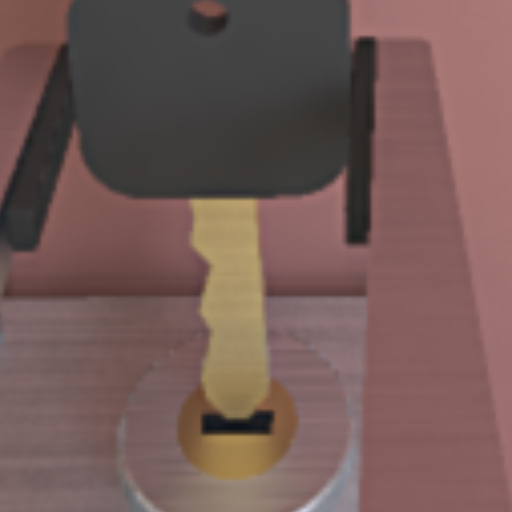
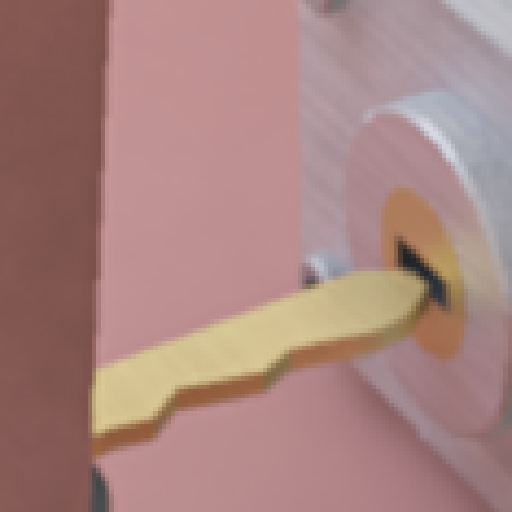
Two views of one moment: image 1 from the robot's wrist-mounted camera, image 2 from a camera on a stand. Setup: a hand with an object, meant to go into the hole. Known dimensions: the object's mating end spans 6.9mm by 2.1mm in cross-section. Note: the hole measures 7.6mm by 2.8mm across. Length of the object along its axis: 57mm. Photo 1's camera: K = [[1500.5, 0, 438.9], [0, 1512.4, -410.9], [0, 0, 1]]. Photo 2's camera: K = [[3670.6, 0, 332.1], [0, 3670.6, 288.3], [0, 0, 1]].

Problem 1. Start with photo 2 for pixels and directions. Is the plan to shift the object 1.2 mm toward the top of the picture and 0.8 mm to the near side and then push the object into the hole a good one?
No. Swing the object's back end 4° toward the top of the picture, pivoting on its tip. Roll it 3° counterclockwise, as seen from its back end. Then make that move, and guide it straight in.
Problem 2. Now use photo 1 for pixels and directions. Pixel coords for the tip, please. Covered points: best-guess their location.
x=237, y=409
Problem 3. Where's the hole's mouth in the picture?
x=237, y=423
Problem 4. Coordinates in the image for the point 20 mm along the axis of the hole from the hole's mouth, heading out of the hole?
x=238, y=285
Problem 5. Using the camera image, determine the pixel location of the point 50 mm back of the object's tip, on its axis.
x=210, y=20
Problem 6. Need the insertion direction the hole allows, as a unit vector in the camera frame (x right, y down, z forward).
[-0.06, 0.92, 0.40]
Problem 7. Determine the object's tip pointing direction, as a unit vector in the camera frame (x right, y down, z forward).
[0.01, 0.93, 0.36]
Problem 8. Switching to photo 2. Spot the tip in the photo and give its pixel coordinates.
x=420, y=291
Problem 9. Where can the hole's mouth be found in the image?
x=422, y=273
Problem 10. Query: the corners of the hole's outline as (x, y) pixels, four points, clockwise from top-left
x=397, y=233, x=449, y=282, x=448, y=315, x=397, y=265
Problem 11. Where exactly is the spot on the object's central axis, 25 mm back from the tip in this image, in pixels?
x=116, y=409
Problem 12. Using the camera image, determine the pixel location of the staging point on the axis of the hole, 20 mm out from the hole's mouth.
x=172, y=347
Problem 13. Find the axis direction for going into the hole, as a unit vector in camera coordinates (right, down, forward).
[0.88, -0.26, 0.39]
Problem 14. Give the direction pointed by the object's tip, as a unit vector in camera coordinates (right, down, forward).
[0.85, -0.33, 0.41]
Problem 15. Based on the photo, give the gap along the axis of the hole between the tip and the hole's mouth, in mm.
0.3 mm
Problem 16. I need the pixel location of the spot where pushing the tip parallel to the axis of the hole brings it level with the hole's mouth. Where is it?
x=423, y=290
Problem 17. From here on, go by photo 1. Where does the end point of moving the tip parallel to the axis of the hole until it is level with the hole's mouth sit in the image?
x=237, y=411
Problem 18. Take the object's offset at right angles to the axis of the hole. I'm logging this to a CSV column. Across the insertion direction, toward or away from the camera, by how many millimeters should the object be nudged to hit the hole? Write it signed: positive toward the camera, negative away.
1.4
